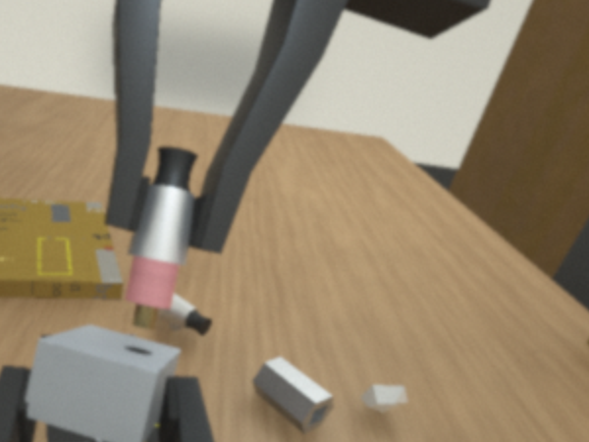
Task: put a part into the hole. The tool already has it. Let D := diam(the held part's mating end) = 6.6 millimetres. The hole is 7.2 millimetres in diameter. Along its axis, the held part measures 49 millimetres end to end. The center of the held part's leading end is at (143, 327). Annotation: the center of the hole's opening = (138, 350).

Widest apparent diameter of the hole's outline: 27 px
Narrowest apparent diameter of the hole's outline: 5 px
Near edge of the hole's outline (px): (137, 352)
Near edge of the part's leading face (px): (142, 328)
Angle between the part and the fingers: 4°
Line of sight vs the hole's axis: 80°
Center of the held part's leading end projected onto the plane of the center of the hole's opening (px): (139, 342)
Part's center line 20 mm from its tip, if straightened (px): (159, 258)
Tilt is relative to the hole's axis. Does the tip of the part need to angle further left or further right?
Further left
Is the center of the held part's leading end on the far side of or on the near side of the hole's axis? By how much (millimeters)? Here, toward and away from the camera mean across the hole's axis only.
Hard to tell from this view: somewhere between 3.0 mm to the far side and 15.0 mm to the far side. A closer look or another angle would help.
